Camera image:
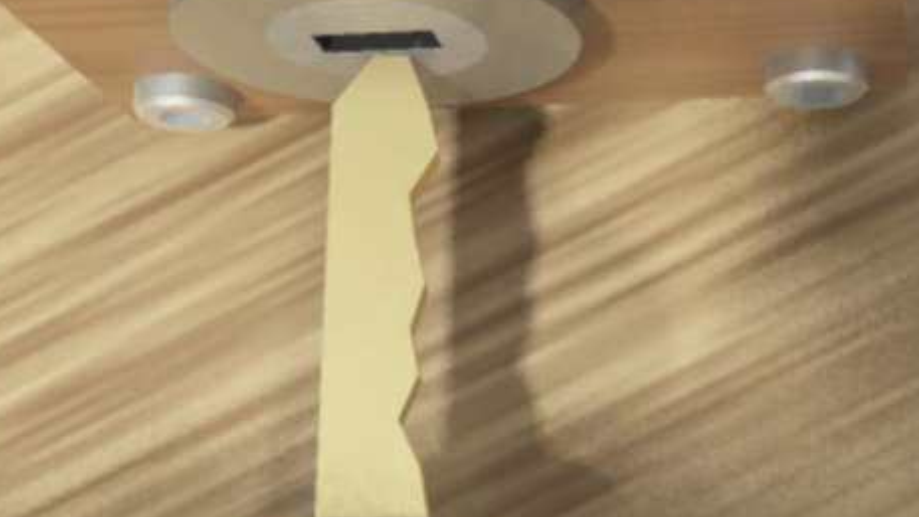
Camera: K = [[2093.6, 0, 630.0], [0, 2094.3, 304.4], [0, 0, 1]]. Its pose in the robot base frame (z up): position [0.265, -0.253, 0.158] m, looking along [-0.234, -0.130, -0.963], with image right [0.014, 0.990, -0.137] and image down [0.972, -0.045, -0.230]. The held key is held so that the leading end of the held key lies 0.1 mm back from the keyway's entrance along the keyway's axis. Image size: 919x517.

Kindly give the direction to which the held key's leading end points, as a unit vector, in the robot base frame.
[-1.00, 0.02, 0.00]

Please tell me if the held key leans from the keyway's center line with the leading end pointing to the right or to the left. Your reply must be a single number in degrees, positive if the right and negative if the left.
0

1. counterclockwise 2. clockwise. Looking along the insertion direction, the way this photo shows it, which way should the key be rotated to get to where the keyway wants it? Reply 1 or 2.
1

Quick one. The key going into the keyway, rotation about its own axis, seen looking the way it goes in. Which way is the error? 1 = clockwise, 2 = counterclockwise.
1

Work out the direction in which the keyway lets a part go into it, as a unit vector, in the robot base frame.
[-1.00, 0.02, 0.00]

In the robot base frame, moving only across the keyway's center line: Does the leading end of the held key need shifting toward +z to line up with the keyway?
Yes

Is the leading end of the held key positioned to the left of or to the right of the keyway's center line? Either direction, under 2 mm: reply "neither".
neither

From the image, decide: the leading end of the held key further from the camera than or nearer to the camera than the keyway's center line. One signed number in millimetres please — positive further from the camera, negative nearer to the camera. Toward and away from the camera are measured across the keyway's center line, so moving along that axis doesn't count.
3

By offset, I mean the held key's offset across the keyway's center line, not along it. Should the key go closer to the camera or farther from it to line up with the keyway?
Closer

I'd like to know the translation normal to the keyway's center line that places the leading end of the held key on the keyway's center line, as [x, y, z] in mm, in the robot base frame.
[0.0, -0.1, 3.2]
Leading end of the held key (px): (393, 63)
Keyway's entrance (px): (377, 41)
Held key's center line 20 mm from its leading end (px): (381, 405)
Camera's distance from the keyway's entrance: 11.9 cm
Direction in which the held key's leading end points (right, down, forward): [0.01, -0.97, 0.23]
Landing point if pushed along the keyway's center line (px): (393, 61)
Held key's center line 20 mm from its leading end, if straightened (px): (381, 405)
